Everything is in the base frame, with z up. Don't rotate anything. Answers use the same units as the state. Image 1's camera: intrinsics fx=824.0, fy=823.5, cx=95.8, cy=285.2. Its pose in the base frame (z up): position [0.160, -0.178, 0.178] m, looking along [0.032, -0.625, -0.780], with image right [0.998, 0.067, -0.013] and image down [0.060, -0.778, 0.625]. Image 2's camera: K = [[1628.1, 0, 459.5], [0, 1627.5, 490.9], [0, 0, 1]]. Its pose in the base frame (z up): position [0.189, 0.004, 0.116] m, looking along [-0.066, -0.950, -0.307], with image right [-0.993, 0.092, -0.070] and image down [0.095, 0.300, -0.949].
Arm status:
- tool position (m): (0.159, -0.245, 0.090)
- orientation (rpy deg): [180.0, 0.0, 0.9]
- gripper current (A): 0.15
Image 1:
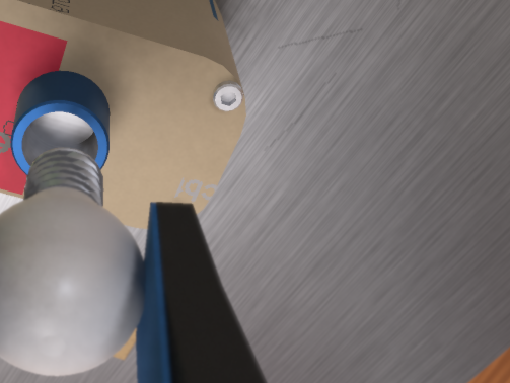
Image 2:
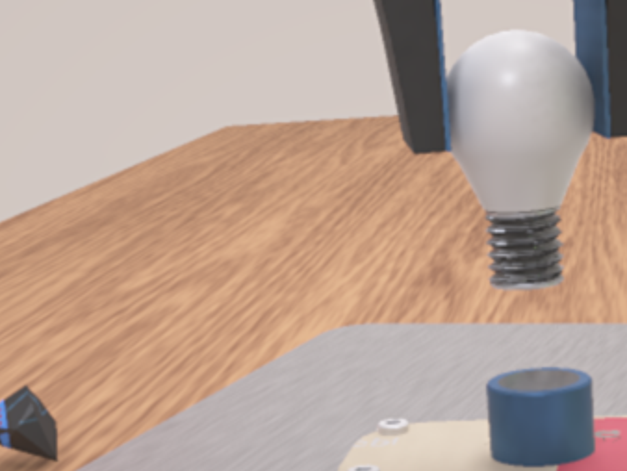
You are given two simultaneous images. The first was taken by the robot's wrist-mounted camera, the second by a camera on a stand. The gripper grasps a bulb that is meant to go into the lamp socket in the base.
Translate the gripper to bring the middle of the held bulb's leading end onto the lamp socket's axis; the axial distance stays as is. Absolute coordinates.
(0.158, -0.249, 0.090)
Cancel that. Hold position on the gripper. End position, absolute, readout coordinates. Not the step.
(0.159, -0.245, 0.090)
